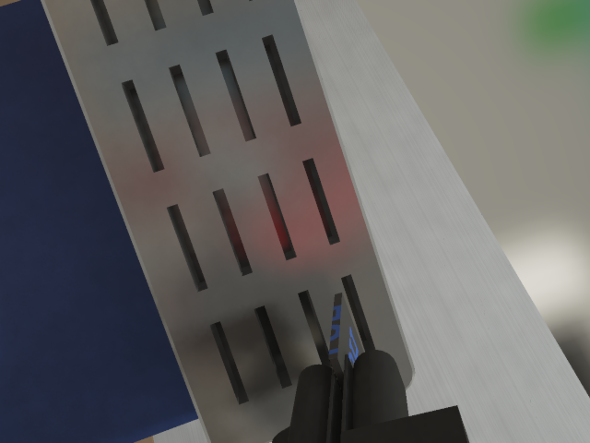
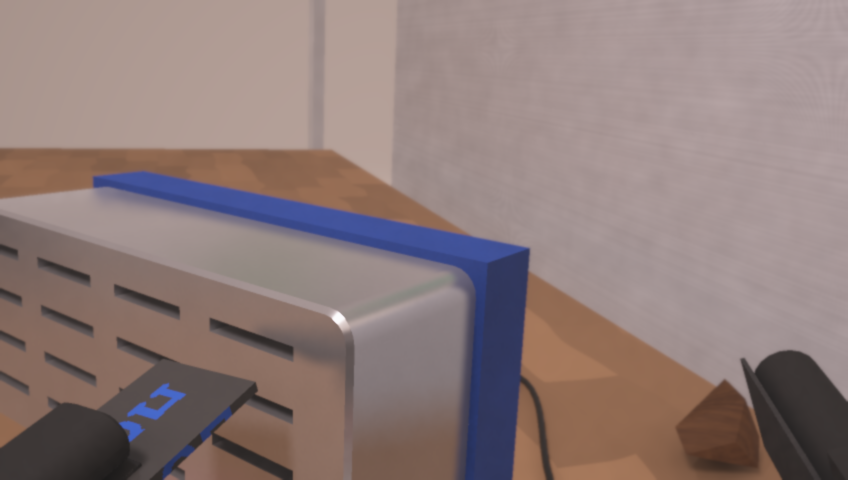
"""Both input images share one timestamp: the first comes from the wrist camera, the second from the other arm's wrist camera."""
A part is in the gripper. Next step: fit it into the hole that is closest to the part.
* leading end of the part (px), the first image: (352, 331)
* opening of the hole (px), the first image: (359, 316)
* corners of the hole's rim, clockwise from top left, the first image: (340, 277), (351, 274), (377, 353), (367, 357)
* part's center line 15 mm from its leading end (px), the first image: (351, 361)
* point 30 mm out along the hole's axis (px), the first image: (387, 349)
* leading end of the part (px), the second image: (209, 373)
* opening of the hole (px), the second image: (249, 338)
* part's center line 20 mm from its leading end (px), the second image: (131, 440)
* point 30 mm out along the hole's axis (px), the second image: (114, 384)
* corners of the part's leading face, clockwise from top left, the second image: (163, 358), (256, 381), (258, 390), (166, 366)
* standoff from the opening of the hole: 10.1 mm
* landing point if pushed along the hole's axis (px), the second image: (249, 358)
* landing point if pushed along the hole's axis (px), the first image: (345, 321)

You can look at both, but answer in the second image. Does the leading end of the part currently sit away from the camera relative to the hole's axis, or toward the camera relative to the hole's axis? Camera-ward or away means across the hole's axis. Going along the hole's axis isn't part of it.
away

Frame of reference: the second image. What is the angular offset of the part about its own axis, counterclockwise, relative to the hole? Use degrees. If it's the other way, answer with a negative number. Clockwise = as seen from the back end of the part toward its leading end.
1

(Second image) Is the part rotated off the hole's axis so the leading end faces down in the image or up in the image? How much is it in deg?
up, 18 degrees

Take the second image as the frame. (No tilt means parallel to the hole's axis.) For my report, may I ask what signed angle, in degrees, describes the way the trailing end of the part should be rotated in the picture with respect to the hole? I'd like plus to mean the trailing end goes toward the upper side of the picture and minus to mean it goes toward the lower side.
+18°
